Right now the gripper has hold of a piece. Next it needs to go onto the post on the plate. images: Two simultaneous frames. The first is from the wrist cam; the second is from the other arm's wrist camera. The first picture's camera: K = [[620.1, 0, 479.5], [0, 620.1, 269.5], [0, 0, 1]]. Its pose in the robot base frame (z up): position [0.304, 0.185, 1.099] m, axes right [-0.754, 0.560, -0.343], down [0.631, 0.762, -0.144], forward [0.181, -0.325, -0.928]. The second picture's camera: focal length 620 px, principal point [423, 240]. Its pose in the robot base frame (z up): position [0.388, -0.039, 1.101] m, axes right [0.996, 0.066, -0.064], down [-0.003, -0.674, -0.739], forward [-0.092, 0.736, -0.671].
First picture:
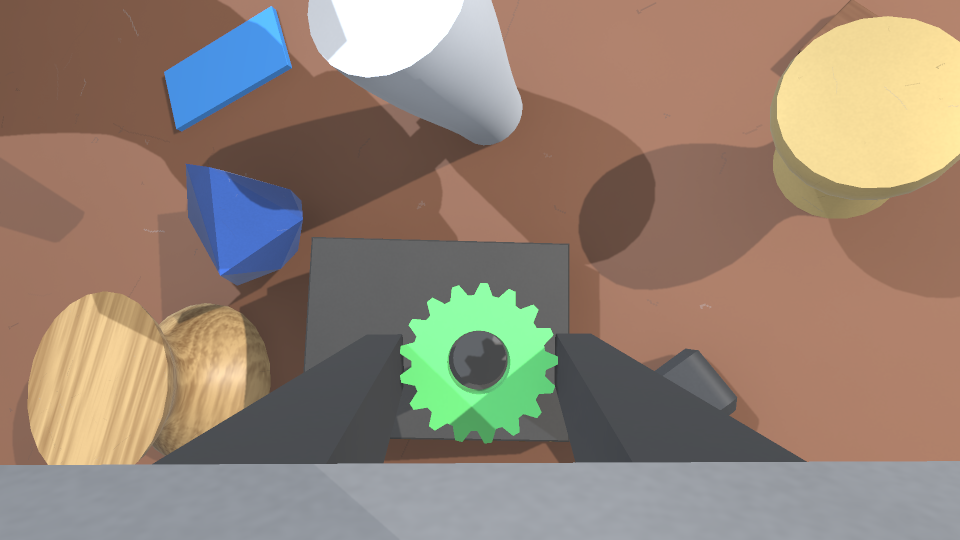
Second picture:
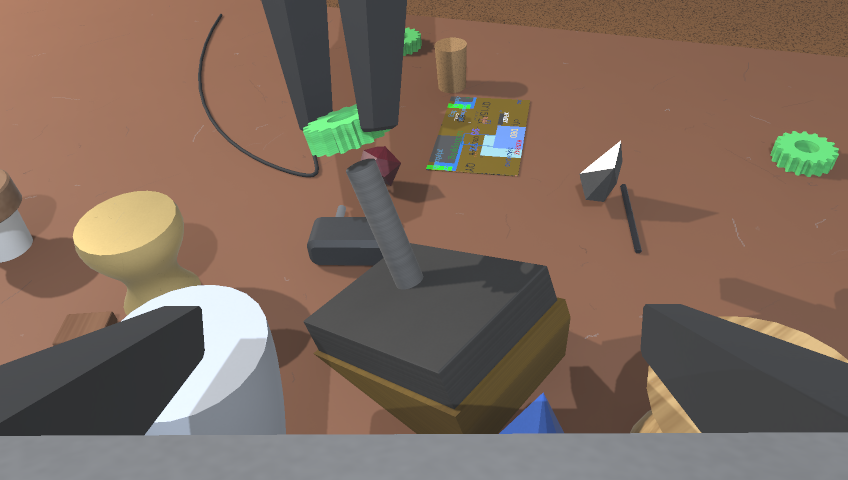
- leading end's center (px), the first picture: [478, 359]
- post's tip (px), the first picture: [479, 358]
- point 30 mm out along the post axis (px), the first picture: [484, 357]
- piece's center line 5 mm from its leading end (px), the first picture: [478, 361]
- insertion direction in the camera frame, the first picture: [-0.03, 0.14, 0.99]
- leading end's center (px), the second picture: [351, 139]
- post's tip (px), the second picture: [360, 165]
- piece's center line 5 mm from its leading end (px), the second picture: [346, 127]
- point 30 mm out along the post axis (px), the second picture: [329, 92]
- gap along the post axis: 10.7 mm
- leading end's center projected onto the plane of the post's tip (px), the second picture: [362, 165]
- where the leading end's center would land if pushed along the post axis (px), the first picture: [476, 359]
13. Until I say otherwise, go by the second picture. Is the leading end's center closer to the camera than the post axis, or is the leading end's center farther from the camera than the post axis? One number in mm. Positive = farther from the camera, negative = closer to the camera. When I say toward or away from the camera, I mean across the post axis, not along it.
-0.3
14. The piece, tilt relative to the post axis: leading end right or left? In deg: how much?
3.1° left
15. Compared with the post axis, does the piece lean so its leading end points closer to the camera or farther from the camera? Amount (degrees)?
0.9° closer
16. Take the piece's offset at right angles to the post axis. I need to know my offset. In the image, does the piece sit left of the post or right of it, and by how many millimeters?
Right of it, 0.7 mm
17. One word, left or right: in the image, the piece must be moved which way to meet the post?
left
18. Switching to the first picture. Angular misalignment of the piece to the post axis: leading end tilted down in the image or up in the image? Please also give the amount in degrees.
3.1° up
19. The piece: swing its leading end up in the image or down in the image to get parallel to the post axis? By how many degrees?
3.1° down
